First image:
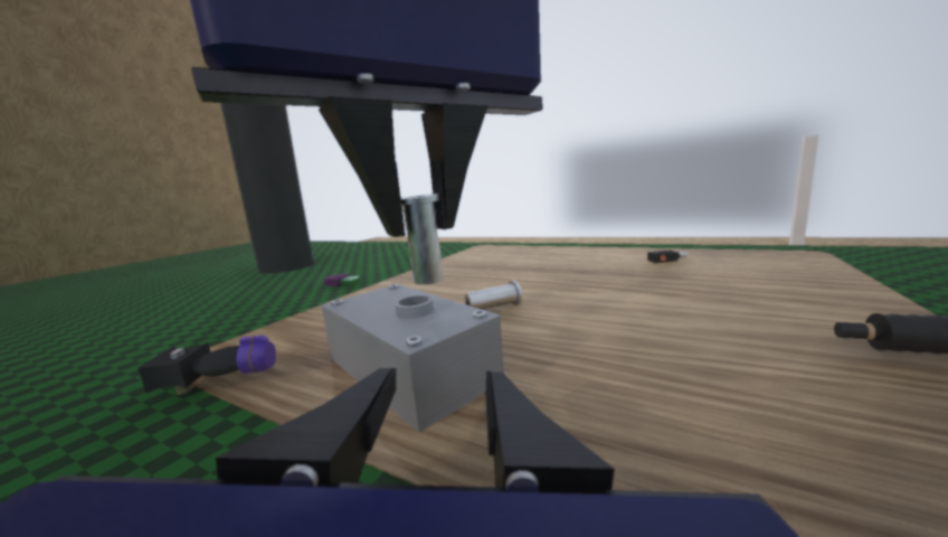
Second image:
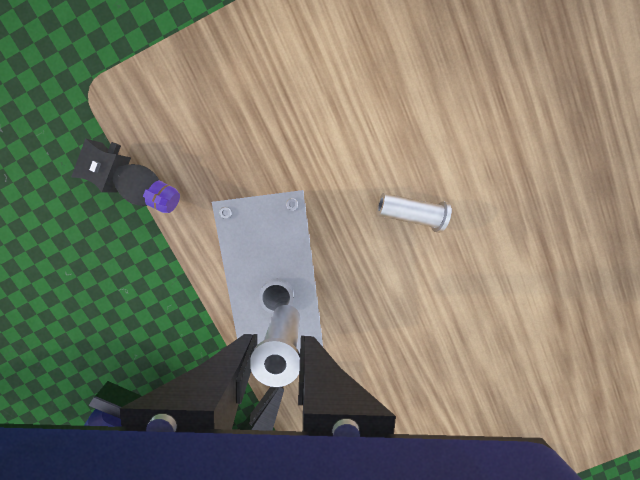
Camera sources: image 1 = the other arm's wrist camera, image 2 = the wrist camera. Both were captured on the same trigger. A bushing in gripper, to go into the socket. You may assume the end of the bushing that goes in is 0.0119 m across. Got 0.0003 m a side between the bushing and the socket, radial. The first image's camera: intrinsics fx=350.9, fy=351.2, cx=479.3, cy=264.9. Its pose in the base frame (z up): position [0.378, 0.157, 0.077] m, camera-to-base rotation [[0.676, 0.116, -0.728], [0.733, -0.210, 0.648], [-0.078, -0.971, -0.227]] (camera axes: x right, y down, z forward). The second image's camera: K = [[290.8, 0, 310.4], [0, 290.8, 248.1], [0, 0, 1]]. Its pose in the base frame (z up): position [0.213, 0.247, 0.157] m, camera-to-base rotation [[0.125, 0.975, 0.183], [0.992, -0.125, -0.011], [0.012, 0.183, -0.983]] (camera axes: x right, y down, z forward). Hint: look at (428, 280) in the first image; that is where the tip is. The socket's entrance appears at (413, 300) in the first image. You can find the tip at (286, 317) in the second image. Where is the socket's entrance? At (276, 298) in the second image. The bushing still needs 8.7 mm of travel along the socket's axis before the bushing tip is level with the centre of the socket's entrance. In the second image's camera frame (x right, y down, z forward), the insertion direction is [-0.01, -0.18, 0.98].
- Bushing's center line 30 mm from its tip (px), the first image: (418, 204)
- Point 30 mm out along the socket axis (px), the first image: (404, 228)
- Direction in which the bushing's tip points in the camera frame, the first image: [0.09, 0.96, 0.27]
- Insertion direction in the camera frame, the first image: [0.08, 0.97, 0.23]
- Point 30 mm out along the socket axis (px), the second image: (267, 328)
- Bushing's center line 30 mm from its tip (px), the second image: (276, 358)
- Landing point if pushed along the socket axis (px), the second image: (287, 309)
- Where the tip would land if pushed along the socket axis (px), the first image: (431, 300)

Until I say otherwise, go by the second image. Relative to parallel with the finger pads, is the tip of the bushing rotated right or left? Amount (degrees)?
Right, 1.9 degrees

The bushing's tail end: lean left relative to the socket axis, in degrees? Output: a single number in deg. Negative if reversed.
1.6

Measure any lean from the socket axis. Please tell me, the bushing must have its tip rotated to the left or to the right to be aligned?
To the left.

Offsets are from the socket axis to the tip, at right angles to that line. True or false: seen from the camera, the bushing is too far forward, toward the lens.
False

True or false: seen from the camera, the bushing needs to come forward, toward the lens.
True

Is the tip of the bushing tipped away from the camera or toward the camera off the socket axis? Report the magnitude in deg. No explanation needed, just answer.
Toward, 2.0 degrees

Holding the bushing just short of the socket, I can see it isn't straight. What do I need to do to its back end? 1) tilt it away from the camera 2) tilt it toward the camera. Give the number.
2

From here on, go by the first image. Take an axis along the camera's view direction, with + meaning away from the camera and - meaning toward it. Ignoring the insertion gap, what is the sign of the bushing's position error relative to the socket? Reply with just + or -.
-

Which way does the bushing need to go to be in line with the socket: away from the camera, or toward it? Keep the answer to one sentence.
It needs to go away from the camera.

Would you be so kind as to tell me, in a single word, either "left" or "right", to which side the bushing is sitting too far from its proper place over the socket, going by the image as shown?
right

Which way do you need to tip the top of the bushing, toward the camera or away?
away

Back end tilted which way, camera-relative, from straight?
Toward the camera.
